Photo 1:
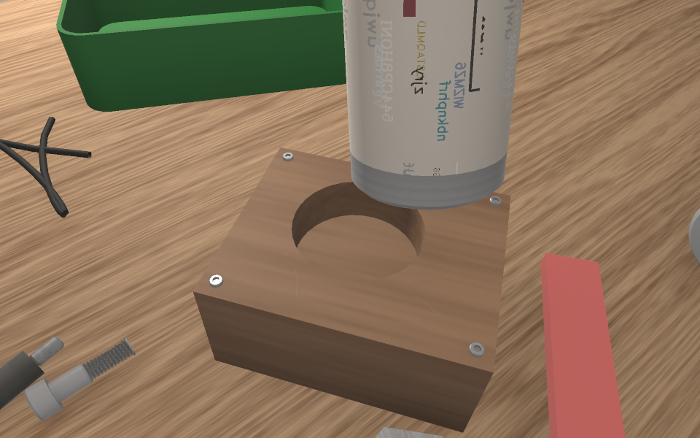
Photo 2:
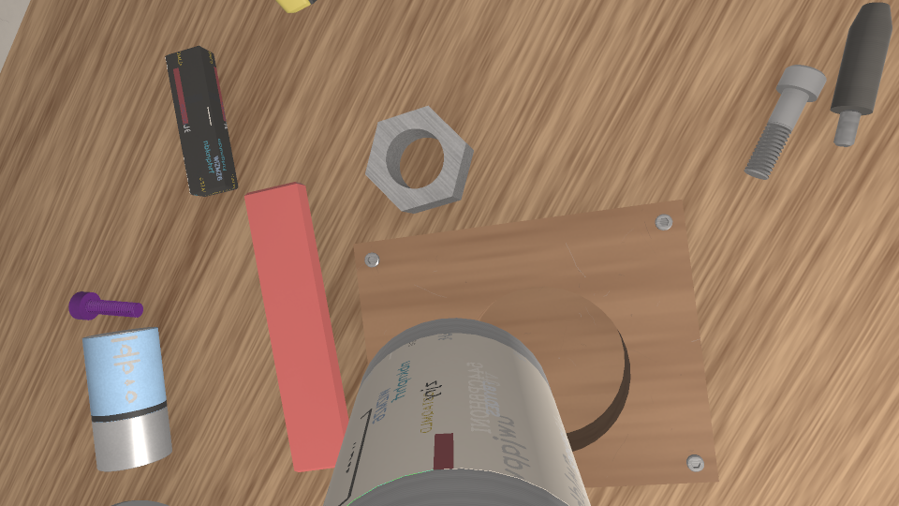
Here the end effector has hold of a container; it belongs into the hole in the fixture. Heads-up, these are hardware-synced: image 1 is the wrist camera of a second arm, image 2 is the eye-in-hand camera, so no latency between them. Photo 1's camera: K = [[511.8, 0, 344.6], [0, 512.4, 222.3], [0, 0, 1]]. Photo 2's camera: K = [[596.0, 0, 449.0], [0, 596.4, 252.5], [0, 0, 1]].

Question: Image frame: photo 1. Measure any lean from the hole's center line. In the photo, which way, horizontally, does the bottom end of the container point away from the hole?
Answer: Right

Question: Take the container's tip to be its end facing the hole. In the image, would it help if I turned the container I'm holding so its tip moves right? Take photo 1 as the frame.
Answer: No

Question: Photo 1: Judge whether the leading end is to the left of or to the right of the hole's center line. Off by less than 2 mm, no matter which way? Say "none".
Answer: right

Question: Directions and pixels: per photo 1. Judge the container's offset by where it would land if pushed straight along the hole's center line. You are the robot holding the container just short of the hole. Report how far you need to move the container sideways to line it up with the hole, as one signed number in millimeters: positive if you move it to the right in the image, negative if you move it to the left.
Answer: -20 mm

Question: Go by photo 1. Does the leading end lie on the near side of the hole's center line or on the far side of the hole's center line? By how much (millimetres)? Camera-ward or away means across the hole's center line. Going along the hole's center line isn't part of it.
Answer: near side, 2 mm

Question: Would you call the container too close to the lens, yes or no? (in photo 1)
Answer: Yes

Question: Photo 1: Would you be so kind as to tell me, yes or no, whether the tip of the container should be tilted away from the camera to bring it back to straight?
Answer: Yes

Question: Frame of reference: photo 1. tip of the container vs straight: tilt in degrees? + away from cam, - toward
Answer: -17°

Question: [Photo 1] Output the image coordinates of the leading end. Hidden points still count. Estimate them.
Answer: (426, 177)

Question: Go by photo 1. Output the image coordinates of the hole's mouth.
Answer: (358, 226)

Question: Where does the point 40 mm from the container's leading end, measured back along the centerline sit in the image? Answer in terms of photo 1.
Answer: (429, 43)

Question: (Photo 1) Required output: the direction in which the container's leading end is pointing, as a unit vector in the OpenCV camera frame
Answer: [0.05, 0.87, 0.49]

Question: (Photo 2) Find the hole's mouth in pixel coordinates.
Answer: (542, 371)

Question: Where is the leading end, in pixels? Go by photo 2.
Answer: (454, 404)

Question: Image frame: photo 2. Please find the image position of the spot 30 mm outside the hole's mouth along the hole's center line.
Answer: (537, 397)

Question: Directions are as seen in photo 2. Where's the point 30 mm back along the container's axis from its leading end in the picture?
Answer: (455, 482)

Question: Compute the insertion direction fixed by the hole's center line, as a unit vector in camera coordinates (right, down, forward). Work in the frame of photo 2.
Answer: [0.20, -0.01, 0.98]

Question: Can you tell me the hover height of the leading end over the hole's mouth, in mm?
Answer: 28 mm

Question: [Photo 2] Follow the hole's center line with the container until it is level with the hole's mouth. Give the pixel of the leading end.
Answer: (473, 379)

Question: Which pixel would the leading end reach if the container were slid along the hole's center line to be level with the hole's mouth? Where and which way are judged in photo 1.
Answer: (414, 238)

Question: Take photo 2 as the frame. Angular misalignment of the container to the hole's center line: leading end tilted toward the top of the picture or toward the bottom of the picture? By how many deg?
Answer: up, 14°

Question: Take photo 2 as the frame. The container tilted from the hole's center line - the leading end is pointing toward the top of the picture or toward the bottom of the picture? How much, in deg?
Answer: up, 14°
